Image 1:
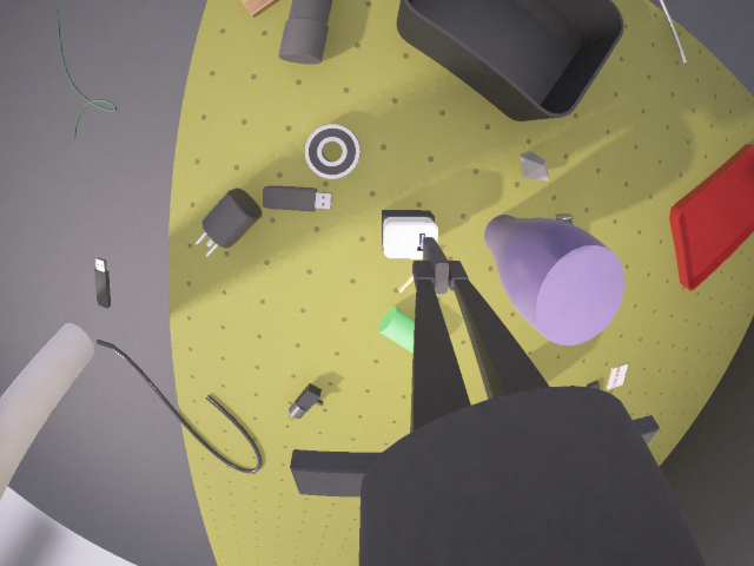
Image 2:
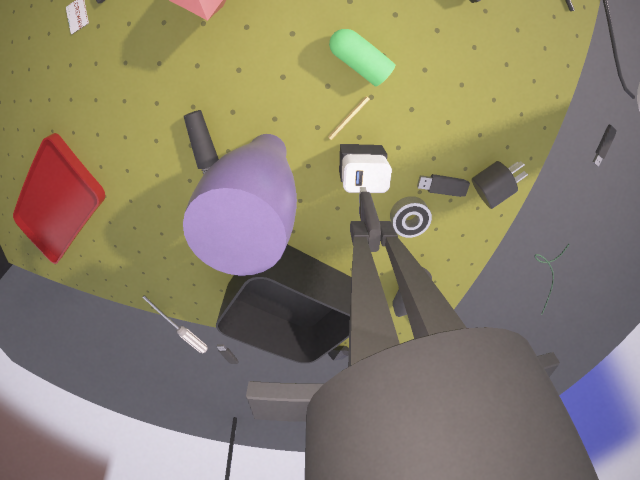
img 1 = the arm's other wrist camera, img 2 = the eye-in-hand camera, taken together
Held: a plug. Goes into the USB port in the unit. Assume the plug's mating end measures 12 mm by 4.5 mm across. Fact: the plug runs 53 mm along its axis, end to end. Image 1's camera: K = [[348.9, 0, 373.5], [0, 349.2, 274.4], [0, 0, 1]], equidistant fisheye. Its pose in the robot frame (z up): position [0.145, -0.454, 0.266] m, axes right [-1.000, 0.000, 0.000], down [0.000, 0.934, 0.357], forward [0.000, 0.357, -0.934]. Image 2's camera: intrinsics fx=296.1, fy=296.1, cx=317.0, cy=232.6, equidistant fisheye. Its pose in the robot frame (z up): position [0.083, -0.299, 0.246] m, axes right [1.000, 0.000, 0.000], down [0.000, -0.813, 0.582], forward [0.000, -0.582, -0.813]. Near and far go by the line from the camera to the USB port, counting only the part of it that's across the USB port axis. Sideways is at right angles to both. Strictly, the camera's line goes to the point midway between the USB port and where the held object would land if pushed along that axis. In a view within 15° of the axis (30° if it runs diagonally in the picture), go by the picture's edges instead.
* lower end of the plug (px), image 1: (425, 246)
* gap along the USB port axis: 20 mm
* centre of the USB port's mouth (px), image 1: (421, 242)
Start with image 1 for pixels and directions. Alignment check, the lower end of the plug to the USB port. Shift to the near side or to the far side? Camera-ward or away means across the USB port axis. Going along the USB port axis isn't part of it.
far side
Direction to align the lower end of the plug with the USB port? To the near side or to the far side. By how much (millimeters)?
3 mm to the far side
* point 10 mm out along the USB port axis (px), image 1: (423, 246)
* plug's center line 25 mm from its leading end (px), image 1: (432, 259)
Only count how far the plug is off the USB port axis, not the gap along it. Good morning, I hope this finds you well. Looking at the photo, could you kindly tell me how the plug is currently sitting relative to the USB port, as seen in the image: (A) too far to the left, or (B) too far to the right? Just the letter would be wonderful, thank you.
B
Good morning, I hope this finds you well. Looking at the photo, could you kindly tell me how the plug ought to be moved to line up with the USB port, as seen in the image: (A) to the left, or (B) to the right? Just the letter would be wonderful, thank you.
A
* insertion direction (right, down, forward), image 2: [0.00, -0.58, 0.81]
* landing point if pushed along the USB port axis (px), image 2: (358, 182)
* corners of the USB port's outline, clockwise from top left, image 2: (356, 170), (363, 170), (361, 185), (355, 185)
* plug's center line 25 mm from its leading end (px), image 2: (367, 213)
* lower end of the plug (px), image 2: (362, 194)
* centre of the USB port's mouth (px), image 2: (359, 178)
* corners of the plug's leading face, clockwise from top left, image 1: (422, 236), (429, 236), (429, 255), (422, 255)
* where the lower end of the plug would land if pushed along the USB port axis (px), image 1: (421, 237)
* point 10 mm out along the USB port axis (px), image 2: (360, 184)
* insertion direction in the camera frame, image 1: [0.00, -0.36, 0.93]
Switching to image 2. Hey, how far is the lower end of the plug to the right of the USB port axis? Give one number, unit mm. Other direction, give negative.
-1
